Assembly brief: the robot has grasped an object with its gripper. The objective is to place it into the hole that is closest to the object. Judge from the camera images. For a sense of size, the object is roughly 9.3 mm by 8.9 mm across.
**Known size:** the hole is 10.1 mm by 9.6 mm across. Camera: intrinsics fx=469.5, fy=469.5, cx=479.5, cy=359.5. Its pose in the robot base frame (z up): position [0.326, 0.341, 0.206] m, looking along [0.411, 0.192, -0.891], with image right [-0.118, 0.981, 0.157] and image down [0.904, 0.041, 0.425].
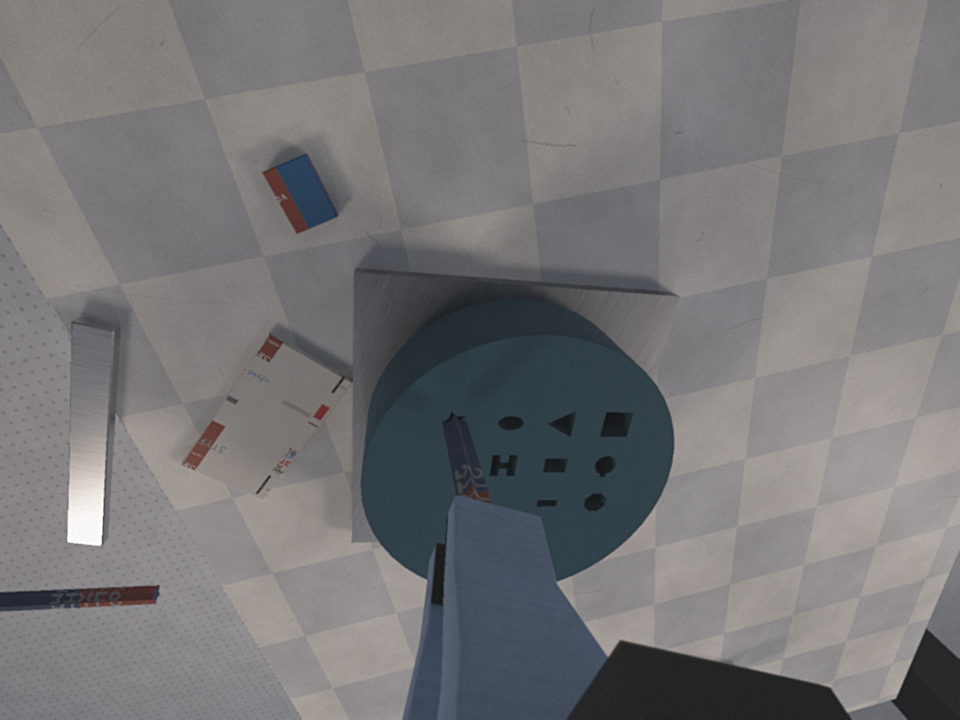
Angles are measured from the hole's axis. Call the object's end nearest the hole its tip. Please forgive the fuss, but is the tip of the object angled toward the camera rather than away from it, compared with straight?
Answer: No
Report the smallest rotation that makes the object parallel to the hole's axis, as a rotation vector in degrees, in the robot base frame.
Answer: [0, 6, 0]
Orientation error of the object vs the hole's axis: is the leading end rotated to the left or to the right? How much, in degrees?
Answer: 1 degree left
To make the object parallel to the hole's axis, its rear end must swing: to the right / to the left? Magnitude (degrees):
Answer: 1 degree left
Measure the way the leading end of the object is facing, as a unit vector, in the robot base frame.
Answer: [0.10, 0.00, -1.00]
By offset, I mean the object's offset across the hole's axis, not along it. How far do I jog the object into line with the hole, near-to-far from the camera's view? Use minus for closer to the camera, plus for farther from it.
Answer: +2.9 mm
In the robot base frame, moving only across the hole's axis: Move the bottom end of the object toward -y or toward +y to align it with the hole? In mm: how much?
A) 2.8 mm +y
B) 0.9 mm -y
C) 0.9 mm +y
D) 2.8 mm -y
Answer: C
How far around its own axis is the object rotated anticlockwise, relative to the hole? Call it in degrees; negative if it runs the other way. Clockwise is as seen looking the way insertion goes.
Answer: -12
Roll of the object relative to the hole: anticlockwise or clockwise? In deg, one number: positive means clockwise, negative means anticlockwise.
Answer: 12
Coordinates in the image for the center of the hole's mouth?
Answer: [454, 422]
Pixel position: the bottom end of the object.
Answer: [454, 425]
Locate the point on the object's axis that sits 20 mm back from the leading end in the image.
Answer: [461, 453]
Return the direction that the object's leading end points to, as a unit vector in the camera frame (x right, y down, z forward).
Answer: [-0.17, -0.34, 0.93]
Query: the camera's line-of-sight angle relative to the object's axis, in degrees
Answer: 28
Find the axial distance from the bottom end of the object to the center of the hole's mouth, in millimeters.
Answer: 6.8
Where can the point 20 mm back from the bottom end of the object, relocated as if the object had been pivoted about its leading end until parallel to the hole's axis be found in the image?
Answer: [460, 458]
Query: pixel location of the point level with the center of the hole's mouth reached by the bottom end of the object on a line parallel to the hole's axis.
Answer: [452, 416]
